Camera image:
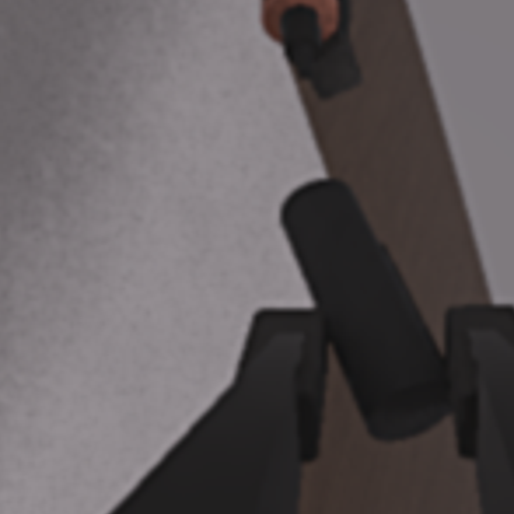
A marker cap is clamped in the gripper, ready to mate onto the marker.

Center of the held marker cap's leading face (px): (316, 207)
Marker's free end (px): (304, 74)
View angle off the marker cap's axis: 46°
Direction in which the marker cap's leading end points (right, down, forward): [-0.35, -0.69, 0.63]
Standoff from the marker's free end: 29.8 mm
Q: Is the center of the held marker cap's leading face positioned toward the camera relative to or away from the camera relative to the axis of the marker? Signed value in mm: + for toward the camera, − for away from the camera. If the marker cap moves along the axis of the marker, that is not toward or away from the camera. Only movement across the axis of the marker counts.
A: -2.6
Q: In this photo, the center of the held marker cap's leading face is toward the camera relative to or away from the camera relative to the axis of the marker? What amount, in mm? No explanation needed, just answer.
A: 2.6 mm away
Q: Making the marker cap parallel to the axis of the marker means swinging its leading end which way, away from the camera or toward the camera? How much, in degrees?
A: 5° toward
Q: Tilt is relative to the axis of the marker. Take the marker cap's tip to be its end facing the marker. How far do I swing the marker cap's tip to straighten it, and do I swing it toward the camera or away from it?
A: 5°, toward the camera
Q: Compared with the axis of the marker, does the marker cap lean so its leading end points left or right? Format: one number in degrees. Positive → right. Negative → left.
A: -14
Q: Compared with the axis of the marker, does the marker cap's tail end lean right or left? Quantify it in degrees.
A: 14° right
